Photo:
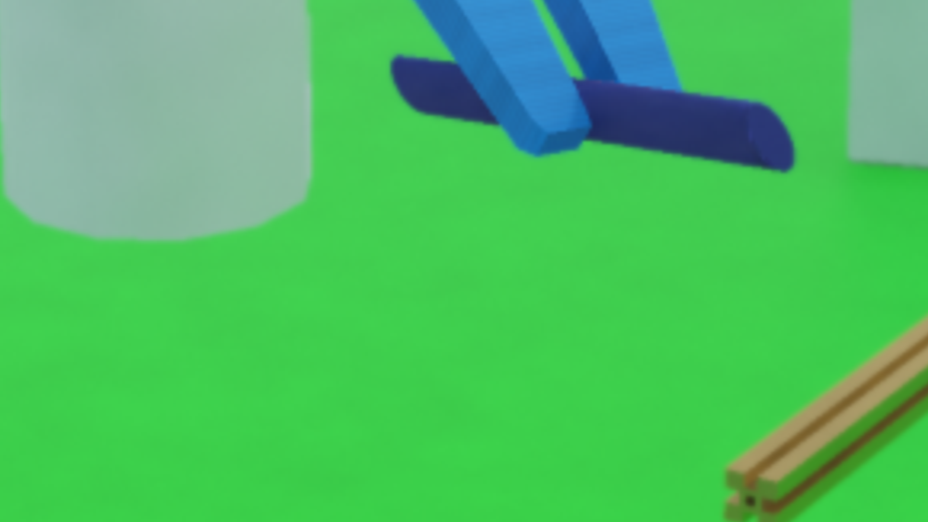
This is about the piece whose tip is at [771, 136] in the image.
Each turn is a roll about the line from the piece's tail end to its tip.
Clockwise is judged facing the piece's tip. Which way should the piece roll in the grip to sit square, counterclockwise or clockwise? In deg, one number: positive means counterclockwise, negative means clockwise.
-29
